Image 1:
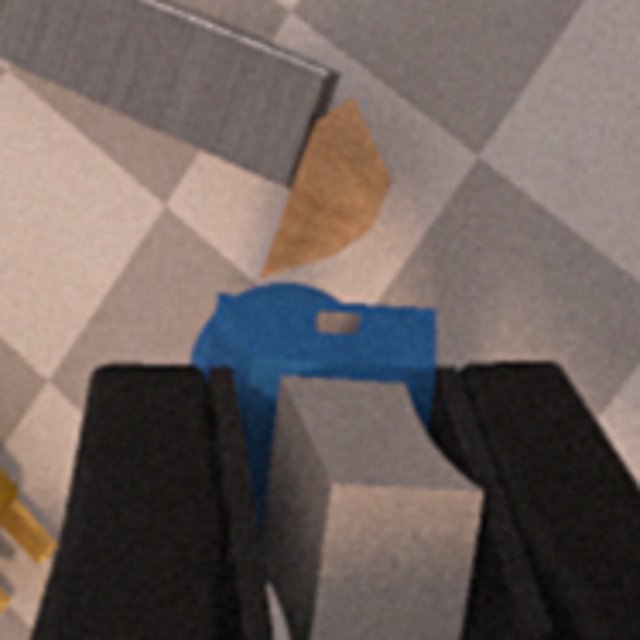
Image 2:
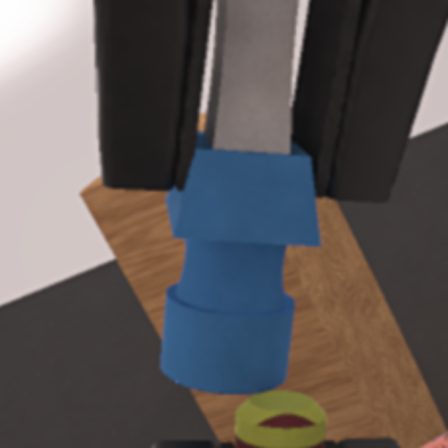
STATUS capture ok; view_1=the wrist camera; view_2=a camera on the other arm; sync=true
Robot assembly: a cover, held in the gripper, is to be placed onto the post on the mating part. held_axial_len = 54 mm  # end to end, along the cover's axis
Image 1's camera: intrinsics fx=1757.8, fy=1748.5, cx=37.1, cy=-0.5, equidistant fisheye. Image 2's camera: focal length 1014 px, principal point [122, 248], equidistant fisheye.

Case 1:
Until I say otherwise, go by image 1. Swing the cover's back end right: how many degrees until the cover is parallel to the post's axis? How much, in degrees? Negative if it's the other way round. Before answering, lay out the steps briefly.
Leading end at [280, 371]
50 mm back along its center line: [378, 576]
If it were straight, that would be at [342, 521]
The difference has a component of 38.6 px right
At about 16.3 px/mm, that's 38.6 / 16.3 = 2.4 mm
Its back end leans asin(2.4 / 50) = 3° that way, so its leading end points left
Answer: -3
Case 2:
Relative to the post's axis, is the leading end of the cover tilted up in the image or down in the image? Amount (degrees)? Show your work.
Leading end at [280, 371]
50 mm back along its center line: [378, 576]
If it were straight, that would be at [342, 521]
The difference has a component of 56.3 px down in the image
At about 15.5 px/mm, that's 56.3 / 15.5 = 3.6 mm
Its back end leans asin(3.6 / 50) = 4° that way, so its leading end points up in the image
Answer: Up, 4 deg
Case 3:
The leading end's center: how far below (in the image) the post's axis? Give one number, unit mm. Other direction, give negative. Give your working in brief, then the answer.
Leading end at [280, 371], post at [337, 477]
Gap along the axis ≈ 0.8 mm
Pushed straight on, it lands at [280, 369]
Its miss has a component of 108.7 px up in the image
Scale that way ≈ 10.81 px/mm
Offset = 108.7 / 10.81 = 10.1 mm
Answer: -10.1
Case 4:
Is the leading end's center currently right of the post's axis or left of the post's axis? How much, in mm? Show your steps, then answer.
Leading end at [280, 371], post at [337, 477]
Gap along the axis ≈ 0.8 mm
Pushed straight on, it lands at [280, 369]
Its miss has a component of 59.6 px left
Scale that way ≈ 11.14 px/mm
Offset = 59.6 / 11.14 = 5.4 mm
Answer: Left, 5.4 mm
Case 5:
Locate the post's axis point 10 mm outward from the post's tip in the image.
[350, 506]
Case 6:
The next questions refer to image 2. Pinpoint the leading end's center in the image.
[223, 371]
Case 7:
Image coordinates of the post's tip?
[281, 400]
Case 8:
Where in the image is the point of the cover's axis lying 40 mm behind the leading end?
[251, 59]
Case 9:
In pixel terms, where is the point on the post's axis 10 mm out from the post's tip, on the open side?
[285, 321]
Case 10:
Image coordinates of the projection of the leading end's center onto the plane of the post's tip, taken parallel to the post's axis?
[223, 377]
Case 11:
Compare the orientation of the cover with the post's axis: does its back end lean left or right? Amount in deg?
Right, 4 deg
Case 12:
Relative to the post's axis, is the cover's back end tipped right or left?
Right
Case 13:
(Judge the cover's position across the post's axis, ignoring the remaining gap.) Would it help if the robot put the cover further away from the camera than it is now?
No
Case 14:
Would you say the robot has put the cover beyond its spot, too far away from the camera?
Yes
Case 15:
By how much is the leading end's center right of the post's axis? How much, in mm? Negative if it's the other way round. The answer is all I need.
-7.5
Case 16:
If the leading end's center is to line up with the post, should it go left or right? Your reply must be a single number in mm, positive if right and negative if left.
7.5
